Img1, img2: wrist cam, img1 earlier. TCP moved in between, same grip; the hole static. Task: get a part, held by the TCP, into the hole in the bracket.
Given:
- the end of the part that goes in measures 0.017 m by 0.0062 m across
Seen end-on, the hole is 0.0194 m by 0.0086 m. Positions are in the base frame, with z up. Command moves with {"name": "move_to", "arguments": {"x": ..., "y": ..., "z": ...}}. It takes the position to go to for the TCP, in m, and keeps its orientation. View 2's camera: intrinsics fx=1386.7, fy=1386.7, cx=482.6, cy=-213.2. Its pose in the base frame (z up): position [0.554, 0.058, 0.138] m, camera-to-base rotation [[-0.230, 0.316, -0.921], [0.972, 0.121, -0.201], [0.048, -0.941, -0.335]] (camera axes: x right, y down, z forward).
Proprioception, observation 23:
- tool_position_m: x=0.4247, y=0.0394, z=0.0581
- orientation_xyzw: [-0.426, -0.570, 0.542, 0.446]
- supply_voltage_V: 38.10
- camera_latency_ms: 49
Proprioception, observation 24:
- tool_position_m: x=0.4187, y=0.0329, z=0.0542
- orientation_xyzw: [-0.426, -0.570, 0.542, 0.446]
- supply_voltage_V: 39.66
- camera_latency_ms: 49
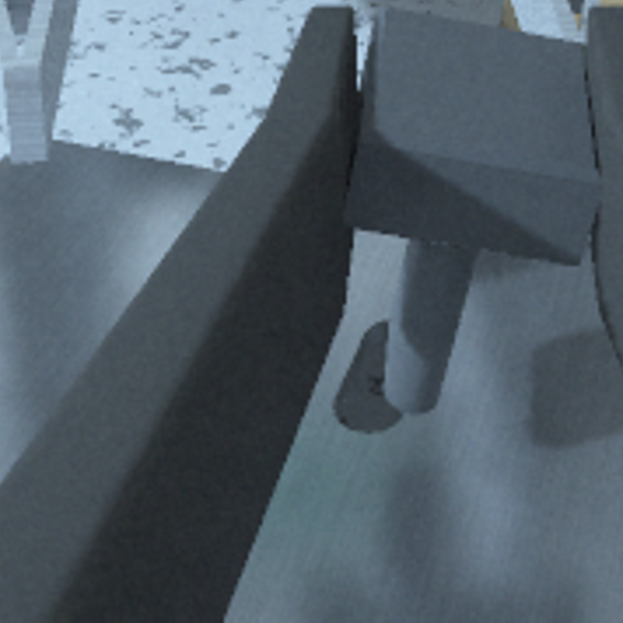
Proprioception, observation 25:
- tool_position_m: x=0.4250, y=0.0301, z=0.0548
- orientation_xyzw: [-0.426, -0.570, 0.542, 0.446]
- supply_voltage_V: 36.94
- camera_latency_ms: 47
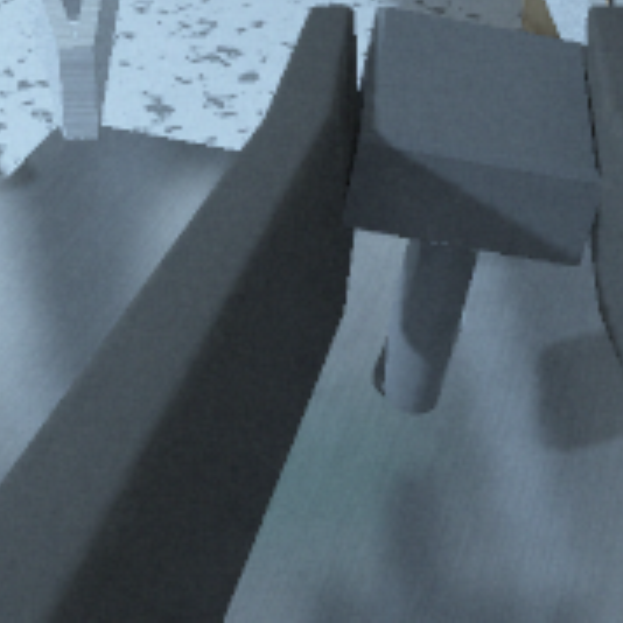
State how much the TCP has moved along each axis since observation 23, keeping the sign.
x=0.0003, y=-0.0093, z=-0.0033
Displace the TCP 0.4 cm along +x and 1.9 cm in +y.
{"name": "move_to", "arguments": {"x": 0.4290, "y": 0.0491, "z": 0.0548}}
